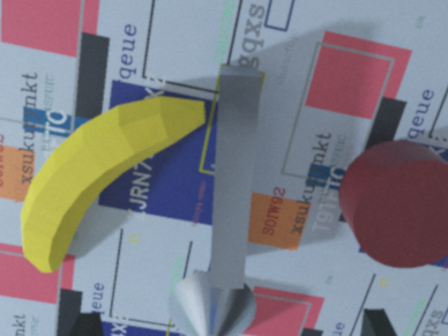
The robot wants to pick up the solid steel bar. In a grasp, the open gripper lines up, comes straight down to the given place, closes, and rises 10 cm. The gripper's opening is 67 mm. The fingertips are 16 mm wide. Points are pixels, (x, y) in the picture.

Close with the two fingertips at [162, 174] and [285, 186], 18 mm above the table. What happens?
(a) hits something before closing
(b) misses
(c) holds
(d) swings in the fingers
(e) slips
c
